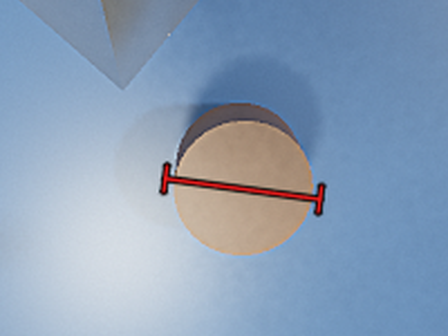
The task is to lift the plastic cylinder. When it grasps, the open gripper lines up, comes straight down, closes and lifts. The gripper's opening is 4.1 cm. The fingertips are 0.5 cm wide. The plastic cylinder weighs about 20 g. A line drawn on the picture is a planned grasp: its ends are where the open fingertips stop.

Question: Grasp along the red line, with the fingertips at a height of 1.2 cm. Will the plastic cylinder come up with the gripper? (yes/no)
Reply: yes
